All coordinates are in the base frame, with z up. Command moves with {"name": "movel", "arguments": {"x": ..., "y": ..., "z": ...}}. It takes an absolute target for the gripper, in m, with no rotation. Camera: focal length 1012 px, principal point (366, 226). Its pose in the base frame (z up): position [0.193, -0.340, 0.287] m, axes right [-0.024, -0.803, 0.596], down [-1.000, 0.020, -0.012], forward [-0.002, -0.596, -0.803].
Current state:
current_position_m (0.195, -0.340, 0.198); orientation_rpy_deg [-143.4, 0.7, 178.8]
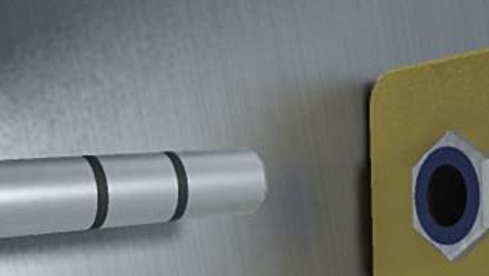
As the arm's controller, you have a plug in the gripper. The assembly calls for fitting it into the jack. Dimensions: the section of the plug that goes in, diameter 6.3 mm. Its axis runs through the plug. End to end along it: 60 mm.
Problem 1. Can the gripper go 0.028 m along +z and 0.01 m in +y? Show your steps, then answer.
Now at (0.195, -0.340, 0.198)
Move by (0.000, 0.010, 0.028)
x: 0.195 + 0.000 = 0.195
y: -0.340 + 0.010 = -0.330
z: 0.198 + 0.028 = 0.226
Answer: {"name": "movel", "arguments": {"x": 0.195, "y": -0.330, "z": 0.226}}
